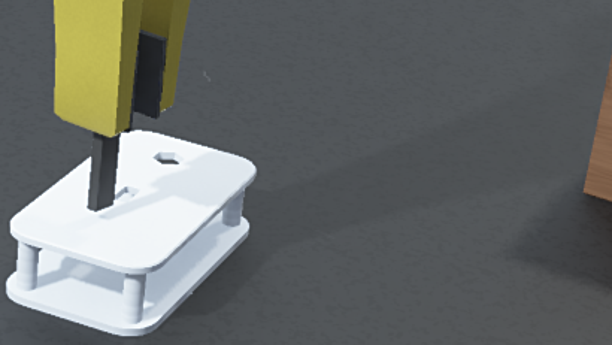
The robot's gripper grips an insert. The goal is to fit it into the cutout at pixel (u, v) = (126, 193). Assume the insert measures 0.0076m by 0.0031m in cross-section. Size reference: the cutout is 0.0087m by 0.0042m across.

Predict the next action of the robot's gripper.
Tilt the insert's back end 8 degrees to the near side, pivoting on its leading end. Turn it 9 degrees counterclockwise, as seen from its back end. Shift the insert 6 mm right and 14 mm to the far side. Then guide it straight in.
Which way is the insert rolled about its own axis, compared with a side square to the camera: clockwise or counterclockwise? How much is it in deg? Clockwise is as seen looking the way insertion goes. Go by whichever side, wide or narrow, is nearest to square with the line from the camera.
Clockwise, 34 degrees
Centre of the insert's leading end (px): (100, 207)
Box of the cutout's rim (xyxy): [111, 185, 141, 202]
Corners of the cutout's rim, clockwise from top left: (111, 198), (126, 185), (141, 189), (126, 202)
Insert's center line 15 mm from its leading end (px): (105, 147)
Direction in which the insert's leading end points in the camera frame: [-0.10, 0.94, 0.32]
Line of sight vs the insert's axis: 71 degrees
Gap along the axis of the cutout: 3 mm
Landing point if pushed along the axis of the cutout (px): (99, 217)
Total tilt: 8 degrees
